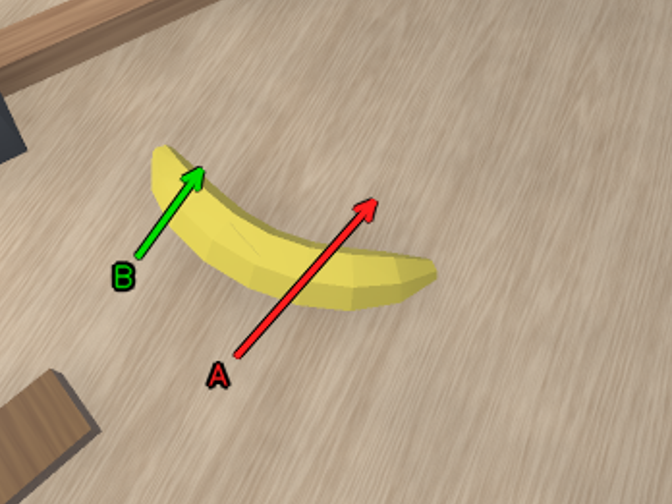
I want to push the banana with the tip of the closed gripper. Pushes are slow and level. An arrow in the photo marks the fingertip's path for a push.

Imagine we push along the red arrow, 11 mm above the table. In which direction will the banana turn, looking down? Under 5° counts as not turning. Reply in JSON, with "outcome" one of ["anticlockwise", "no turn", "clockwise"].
{"outcome": "anticlockwise"}
